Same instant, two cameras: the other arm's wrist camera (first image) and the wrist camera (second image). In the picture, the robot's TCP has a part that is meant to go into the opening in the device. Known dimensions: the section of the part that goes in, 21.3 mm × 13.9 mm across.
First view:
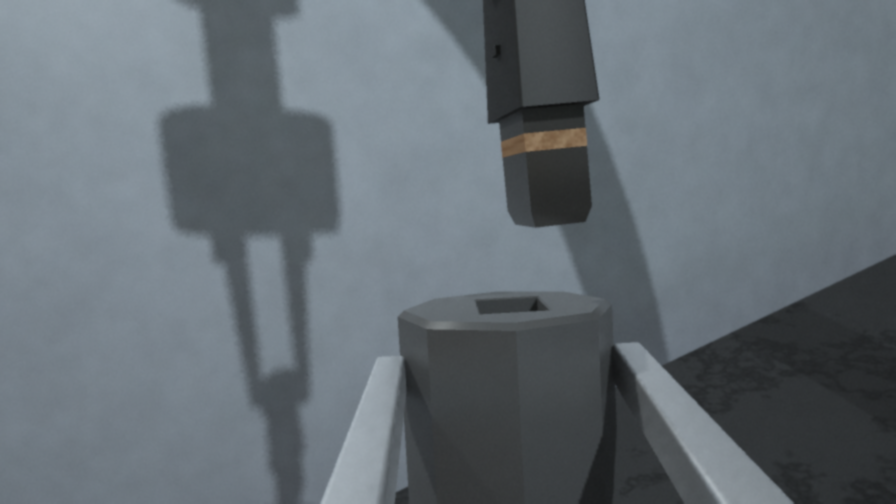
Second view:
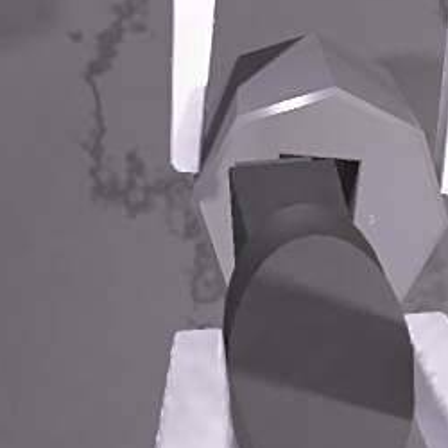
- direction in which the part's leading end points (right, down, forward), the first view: [0.10, 0.99, 0.10]
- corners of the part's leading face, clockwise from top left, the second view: [240, 166], [303, 161], [307, 251], [246, 256]
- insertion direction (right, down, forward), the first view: [0.06, 1.00, 0.07]

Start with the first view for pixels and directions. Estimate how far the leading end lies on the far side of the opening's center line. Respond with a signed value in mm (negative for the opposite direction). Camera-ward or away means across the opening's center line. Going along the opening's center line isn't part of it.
-5.6

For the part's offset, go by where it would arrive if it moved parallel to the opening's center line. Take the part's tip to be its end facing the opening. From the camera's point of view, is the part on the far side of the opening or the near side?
The near side
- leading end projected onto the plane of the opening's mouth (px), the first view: [552, 306]
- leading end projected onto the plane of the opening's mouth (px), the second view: [271, 178]
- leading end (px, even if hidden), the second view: [274, 209]

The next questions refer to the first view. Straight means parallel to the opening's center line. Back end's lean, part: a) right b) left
b

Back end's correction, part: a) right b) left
a
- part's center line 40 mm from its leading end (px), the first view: [533, 50]
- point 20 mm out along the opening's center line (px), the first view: [506, 223]

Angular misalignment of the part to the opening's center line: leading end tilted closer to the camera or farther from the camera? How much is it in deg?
farther, 2°

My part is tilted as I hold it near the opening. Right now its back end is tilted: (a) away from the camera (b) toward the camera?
b
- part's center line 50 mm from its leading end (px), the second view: [301, 310]

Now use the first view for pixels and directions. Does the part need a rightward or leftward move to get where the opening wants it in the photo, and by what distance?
Leftward, 10.0 mm
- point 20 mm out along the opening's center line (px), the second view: [319, 247]
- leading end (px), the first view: [548, 223]
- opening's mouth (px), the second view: [313, 213]
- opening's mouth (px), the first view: [510, 304]

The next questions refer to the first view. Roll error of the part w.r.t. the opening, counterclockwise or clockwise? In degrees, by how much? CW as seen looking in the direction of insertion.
counterclockwise, 9°

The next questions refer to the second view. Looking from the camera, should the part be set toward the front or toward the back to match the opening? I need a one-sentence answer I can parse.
It should be set toward the back.
